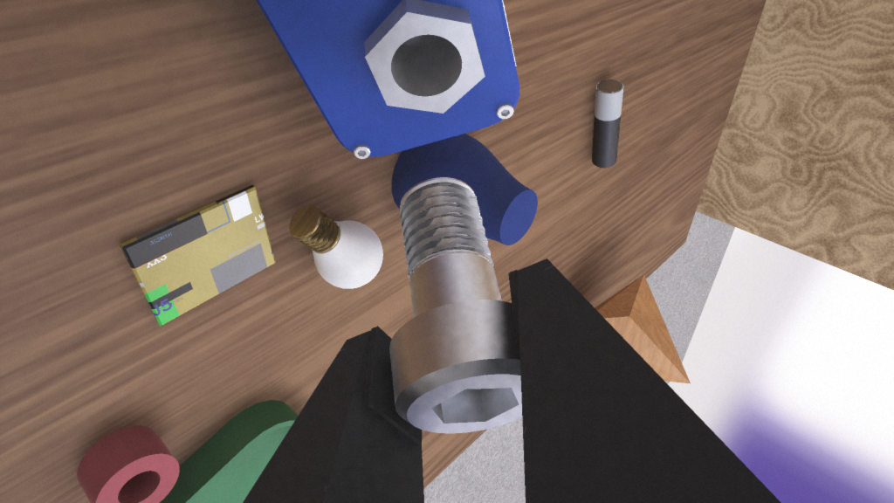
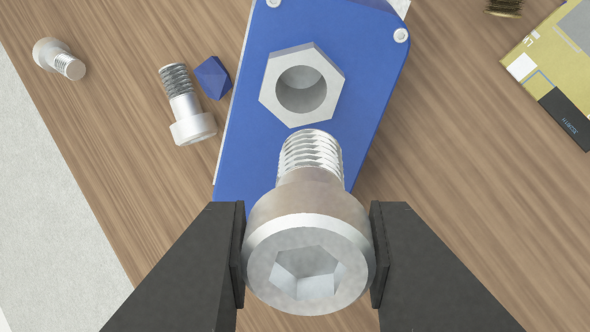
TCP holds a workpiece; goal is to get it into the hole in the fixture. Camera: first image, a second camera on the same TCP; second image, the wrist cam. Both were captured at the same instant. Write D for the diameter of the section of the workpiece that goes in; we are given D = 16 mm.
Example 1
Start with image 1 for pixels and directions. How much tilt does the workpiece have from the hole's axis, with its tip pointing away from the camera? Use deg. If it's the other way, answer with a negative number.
1
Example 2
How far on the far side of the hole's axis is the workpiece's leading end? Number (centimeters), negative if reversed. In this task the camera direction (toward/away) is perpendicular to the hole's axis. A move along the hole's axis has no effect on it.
0.1
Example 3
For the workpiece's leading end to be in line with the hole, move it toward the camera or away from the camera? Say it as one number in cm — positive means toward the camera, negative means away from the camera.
0.1
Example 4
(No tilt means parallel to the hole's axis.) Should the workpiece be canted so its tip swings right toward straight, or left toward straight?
Right
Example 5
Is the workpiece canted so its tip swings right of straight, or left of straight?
Left
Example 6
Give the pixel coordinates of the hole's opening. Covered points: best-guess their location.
[426, 67]
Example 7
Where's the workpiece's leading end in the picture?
[437, 203]
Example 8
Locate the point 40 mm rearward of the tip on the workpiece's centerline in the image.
[473, 388]
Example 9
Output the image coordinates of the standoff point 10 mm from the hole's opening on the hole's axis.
[430, 92]
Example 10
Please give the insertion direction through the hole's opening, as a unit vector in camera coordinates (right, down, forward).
[-0.10, -0.79, 0.60]
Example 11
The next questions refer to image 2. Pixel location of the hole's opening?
[301, 90]
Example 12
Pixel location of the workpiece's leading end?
[310, 154]
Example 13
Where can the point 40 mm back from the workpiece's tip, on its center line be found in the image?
[307, 262]
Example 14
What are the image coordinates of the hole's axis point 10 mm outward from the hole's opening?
[301, 102]
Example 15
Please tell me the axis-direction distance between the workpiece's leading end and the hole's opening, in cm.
4.3 cm
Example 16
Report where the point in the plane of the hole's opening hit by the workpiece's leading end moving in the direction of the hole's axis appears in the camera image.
[306, 88]
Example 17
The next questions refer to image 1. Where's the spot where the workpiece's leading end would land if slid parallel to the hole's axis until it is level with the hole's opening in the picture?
[421, 72]
